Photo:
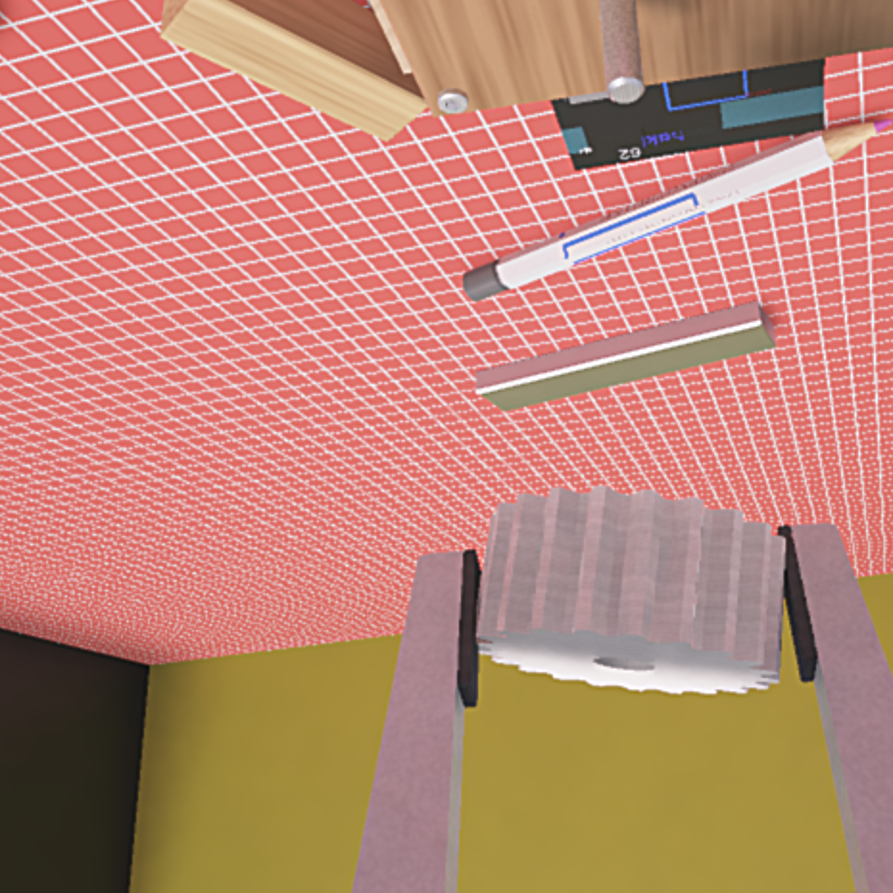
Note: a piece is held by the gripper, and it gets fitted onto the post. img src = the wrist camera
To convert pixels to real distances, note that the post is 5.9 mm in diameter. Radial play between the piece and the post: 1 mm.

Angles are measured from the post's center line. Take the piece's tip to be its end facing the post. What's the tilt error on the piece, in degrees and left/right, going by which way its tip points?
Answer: 10° right
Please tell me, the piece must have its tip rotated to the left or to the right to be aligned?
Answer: To the left.
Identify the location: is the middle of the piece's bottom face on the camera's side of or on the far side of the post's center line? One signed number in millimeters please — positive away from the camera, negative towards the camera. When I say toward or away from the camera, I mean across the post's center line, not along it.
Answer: 0.4
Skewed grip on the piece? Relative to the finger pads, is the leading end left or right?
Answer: Right
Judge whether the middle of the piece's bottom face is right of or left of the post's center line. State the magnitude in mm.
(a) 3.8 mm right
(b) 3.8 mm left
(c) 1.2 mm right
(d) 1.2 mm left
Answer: b
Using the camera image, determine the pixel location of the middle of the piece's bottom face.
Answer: [637, 536]
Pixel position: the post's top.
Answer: [625, 93]
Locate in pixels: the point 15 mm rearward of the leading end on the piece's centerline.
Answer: [625, 650]
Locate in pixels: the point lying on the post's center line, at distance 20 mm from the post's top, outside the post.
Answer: [635, 201]
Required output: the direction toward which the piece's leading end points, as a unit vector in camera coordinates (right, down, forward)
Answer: [0.11, -0.92, 0.37]
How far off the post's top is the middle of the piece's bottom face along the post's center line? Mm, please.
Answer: 71.5 mm
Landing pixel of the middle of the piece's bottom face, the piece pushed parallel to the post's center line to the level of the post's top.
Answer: [601, 97]
